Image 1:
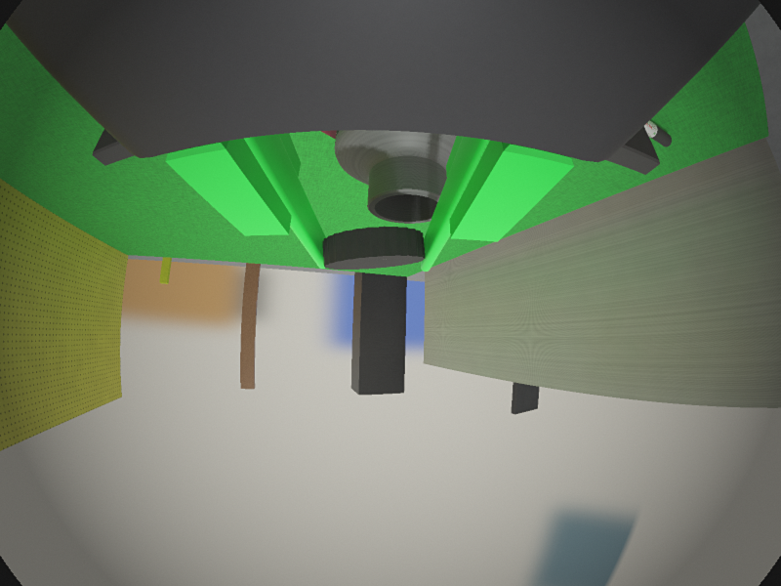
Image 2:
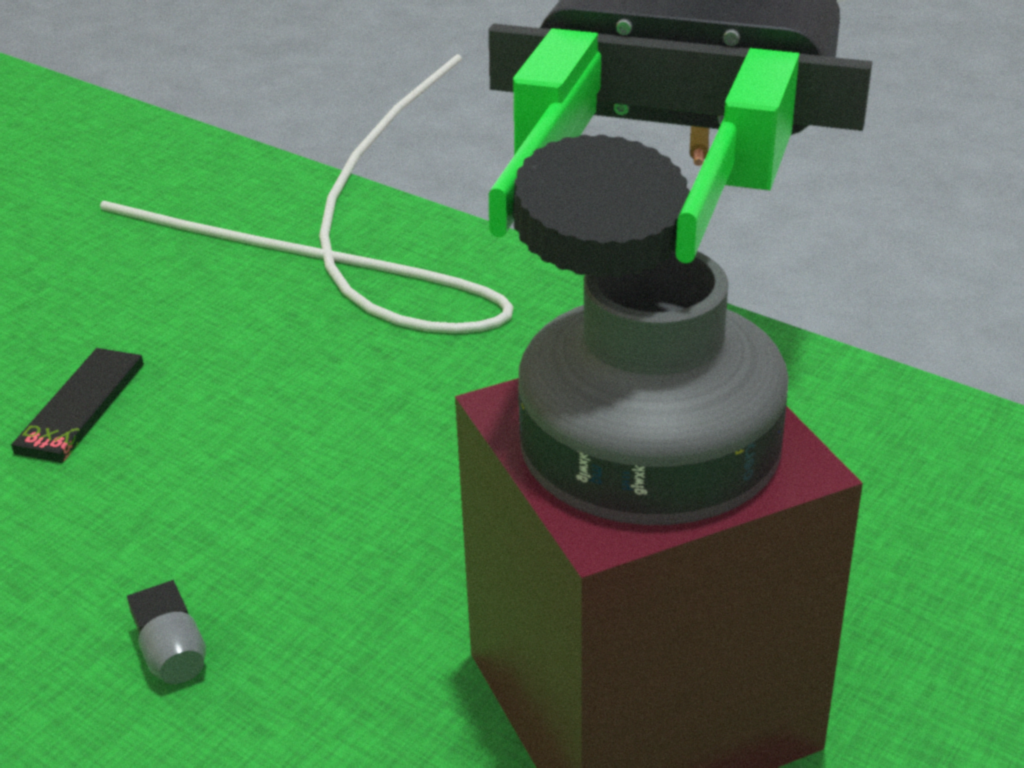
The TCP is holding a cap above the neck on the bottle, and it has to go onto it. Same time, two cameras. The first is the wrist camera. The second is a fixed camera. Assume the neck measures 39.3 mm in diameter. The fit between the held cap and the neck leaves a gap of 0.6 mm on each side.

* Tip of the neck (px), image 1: [408, 209]
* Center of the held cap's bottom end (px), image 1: [372, 238]
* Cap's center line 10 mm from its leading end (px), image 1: [374, 260]
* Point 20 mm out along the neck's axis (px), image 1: [407, 249]
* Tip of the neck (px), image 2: [655, 279]
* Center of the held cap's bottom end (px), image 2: [598, 220]
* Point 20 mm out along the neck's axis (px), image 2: [657, 215]
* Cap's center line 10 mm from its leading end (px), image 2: [601, 191]
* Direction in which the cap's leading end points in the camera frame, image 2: [-0.04, 0.71, 0.71]
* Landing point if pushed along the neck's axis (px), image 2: [598, 270]
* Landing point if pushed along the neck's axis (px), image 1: [374, 207]
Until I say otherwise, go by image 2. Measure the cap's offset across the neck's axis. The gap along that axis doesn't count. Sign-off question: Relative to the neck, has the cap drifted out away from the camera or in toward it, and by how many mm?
Out away from the camera, 4 mm
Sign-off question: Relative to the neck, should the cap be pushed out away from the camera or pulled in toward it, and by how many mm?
In toward the camera, 4 mm
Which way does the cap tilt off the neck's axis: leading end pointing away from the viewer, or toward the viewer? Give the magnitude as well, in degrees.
Away, 8°
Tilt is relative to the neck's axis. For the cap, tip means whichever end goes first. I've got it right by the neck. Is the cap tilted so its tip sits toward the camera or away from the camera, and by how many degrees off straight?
Tip away from the camera, 8°
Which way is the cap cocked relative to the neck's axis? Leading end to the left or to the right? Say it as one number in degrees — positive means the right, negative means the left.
-5
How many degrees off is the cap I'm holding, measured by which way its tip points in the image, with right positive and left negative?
-5°
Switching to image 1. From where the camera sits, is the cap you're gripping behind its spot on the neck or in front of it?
In front
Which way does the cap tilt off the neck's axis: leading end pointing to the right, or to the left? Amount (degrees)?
Left, 6°
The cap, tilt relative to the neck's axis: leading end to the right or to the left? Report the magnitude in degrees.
Left, 6°
